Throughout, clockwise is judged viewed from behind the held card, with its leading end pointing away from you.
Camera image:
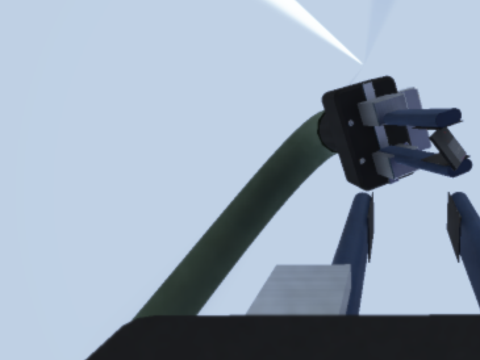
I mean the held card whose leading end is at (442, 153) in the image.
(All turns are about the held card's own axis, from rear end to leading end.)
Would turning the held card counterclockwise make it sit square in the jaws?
Yes

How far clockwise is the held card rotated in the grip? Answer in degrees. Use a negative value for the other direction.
+25
